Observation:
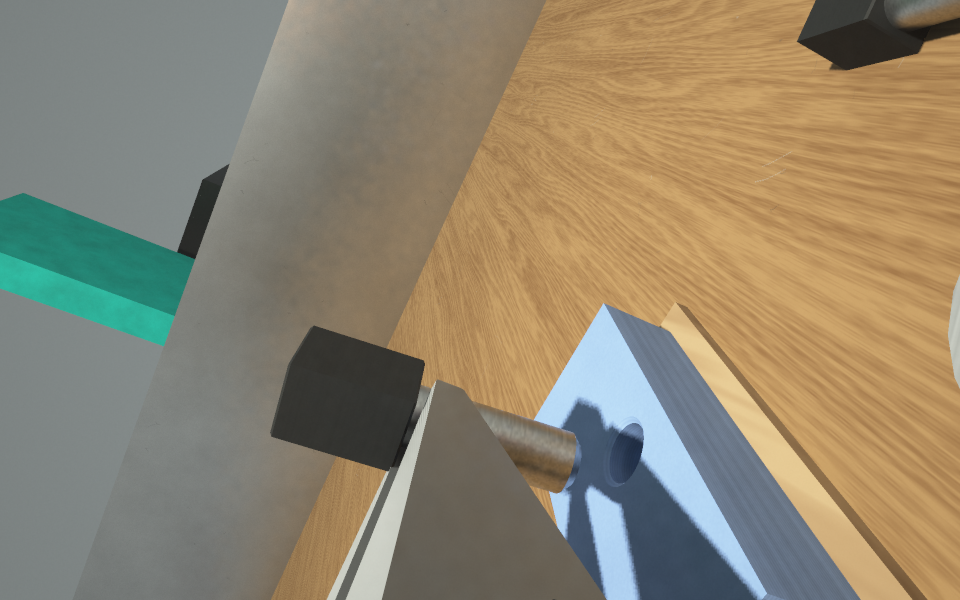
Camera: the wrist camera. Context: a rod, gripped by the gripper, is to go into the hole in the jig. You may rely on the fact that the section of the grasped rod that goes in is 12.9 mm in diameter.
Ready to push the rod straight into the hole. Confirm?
Not yet. Swing the rod's rear end 3° toward the top of the picture and 8° nearer to the camera, pivoting on its tip. Move the rod 7 mm toward the top of the picture and 12 mm further from the camera. Then guide it straight in.
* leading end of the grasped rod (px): [573, 465]
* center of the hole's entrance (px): [622, 451]
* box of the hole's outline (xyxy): [605, 421, 640, 481]
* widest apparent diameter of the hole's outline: 63 px
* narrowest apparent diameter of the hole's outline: 31 px
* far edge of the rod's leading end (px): [567, 462]
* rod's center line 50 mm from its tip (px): [339, 393]
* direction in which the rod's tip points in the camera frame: [0.94, 0.31, 0.10]
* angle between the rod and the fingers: 95°
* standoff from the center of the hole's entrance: 16 mm
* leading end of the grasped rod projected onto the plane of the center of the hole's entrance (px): [639, 489]
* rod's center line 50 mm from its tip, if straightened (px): [344, 382]
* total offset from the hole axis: 14 mm
